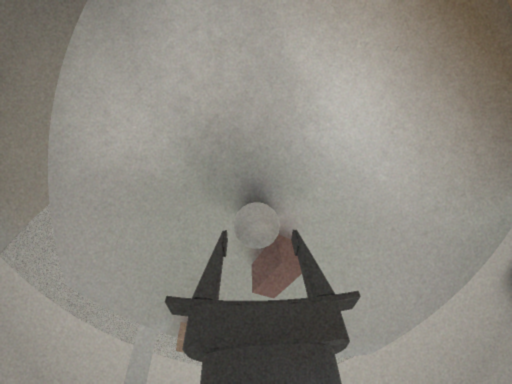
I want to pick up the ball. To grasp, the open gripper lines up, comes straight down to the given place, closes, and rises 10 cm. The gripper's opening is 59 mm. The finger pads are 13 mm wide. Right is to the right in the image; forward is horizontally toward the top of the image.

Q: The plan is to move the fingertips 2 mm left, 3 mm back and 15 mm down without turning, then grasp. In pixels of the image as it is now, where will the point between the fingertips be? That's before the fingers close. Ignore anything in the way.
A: (257, 227)

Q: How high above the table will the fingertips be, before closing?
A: 24 mm

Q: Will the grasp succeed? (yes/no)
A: yes
